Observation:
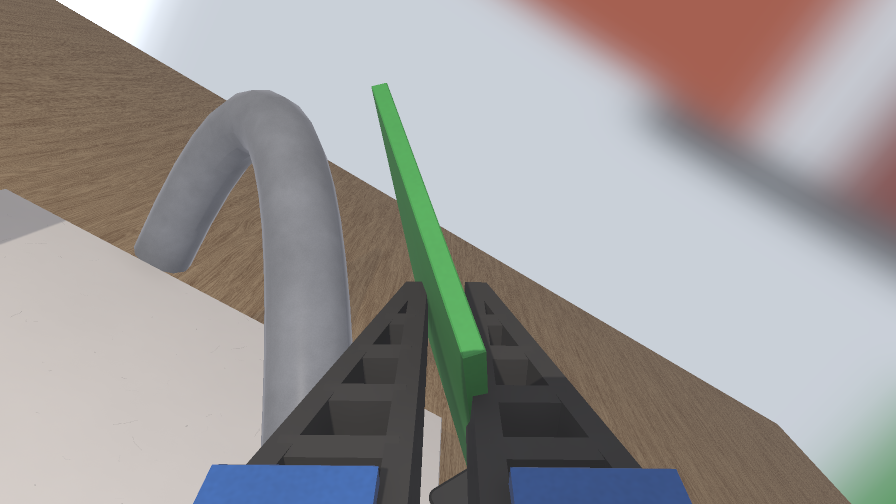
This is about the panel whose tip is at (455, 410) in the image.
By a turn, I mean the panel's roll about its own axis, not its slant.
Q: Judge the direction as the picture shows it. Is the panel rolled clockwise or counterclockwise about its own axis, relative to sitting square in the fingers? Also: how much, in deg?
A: Counterclockwise, 17°

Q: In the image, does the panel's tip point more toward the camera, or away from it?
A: Away
